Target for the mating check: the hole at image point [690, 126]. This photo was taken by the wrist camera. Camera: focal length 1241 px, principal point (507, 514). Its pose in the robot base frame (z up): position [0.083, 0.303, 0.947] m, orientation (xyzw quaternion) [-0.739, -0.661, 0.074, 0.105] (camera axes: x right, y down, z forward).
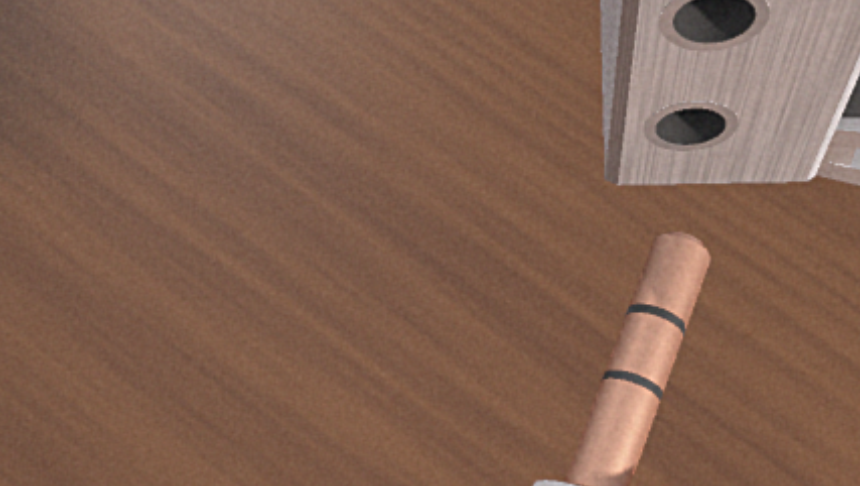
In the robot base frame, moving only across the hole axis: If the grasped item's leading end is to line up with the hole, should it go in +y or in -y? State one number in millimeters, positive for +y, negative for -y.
-1.2
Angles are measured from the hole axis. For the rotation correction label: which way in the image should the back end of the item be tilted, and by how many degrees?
Right, 20.3°
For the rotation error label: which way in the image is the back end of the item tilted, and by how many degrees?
Left, 20.3°
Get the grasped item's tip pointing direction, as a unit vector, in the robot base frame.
[-0.89, 0.45, 0.05]
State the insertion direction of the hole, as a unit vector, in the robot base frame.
[-0.99, 0.11, 0.03]
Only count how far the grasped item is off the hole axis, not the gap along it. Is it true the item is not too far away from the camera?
No
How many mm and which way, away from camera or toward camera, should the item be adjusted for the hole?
12.1 mm toward the camera.
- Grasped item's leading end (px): (684, 243)
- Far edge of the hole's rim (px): (691, 144)
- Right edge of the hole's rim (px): (726, 123)
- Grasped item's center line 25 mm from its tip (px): (605, 459)
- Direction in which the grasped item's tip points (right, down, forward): [0.35, -0.92, 0.20]
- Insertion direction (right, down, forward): [0.00, -0.98, 0.22]
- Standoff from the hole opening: 6.4 mm
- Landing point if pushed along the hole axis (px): (682, 186)
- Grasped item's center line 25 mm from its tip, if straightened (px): (693, 473)
